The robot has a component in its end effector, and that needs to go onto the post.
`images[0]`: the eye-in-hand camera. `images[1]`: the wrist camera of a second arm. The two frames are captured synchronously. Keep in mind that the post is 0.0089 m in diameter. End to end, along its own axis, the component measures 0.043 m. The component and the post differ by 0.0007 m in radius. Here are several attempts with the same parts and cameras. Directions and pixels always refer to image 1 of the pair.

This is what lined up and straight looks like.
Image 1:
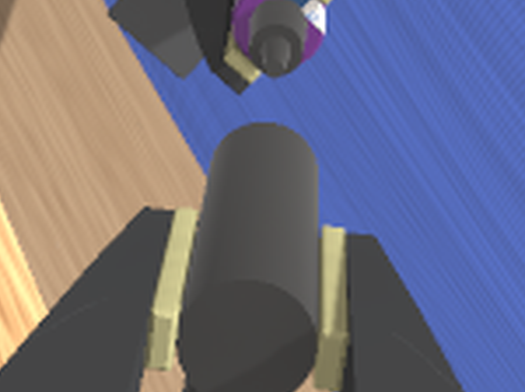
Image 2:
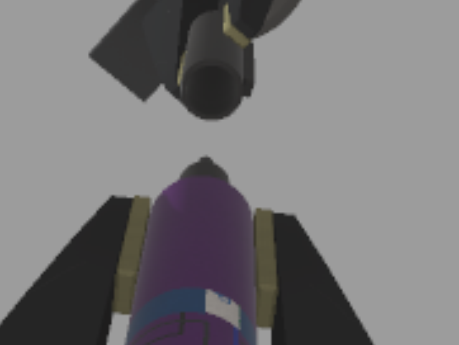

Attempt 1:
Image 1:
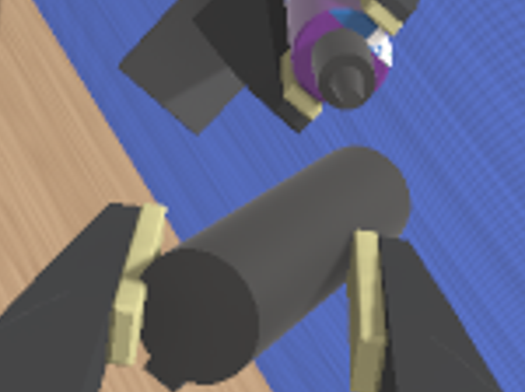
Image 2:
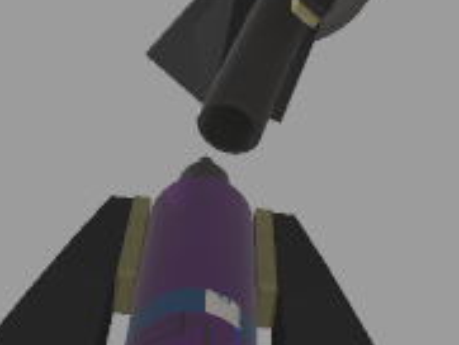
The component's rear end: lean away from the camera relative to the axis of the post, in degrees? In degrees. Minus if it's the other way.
-8.4

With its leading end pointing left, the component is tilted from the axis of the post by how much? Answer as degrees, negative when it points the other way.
-22.4

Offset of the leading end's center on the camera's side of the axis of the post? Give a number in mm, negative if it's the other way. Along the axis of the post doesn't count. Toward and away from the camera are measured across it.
-4.3

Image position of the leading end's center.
(359,198)

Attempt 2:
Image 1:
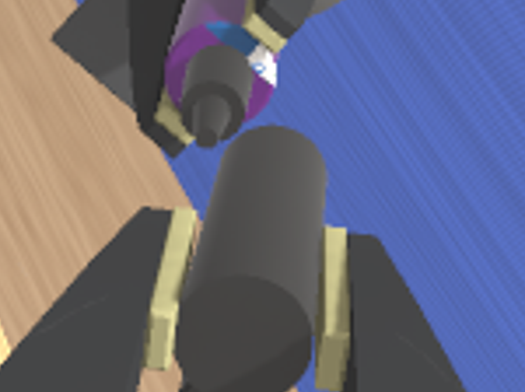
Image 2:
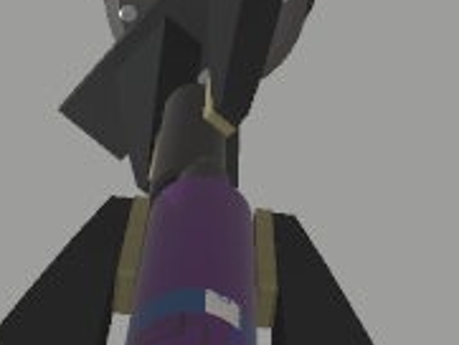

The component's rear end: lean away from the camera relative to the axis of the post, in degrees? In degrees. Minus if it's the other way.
-1.3

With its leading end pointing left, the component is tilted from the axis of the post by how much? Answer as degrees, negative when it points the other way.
-1.9

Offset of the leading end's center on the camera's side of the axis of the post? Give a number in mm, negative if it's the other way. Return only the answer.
-2.5

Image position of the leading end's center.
(272,176)

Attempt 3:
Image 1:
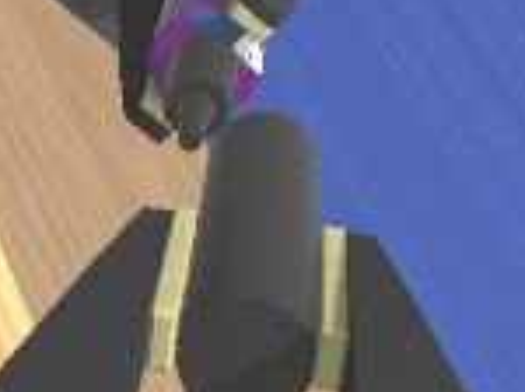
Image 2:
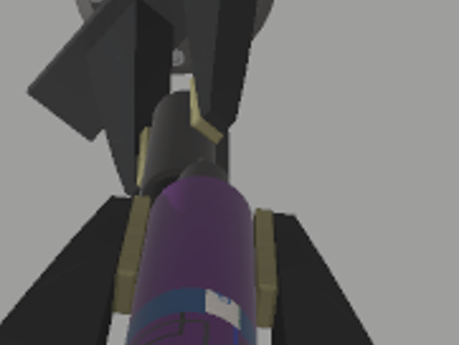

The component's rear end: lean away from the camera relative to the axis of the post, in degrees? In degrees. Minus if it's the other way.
-0.9

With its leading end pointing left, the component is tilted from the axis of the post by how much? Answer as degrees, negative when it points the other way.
0.2

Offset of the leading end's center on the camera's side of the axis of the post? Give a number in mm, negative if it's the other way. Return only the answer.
-1.1

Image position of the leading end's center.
(262,160)
